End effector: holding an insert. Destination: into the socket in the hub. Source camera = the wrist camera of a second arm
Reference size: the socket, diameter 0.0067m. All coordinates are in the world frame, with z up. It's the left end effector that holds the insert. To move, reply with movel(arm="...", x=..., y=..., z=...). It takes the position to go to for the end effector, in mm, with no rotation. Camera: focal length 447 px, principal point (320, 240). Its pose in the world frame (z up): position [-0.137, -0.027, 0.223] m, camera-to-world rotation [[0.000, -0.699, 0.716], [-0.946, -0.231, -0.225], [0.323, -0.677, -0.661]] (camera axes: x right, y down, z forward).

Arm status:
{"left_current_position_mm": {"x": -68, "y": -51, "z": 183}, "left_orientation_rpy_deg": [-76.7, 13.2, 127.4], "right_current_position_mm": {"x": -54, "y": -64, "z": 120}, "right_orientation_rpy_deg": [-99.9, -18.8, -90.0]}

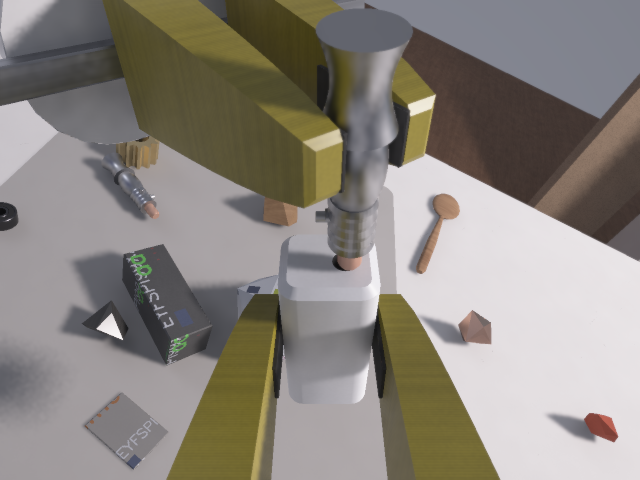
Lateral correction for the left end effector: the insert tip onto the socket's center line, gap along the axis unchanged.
movel(arm="left", x=-67, y=-50, z=183)
